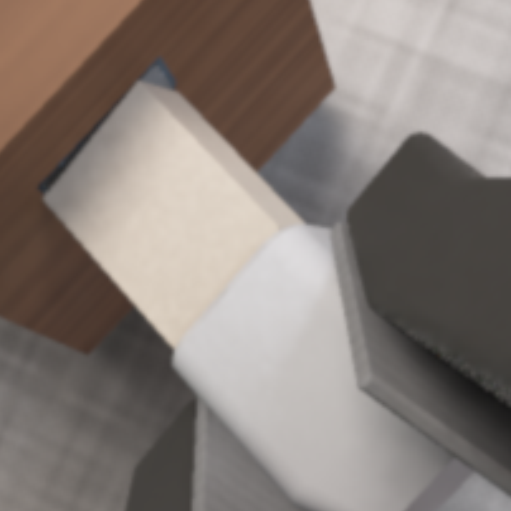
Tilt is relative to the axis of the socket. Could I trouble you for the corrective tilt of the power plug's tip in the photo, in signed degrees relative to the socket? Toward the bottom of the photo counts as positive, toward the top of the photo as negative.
+4°
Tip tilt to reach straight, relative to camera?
9° toward the camera.
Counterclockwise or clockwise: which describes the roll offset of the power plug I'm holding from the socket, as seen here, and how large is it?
Counterclockwise, 17°.
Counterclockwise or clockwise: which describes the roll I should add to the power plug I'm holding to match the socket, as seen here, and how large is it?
Clockwise, 17°.
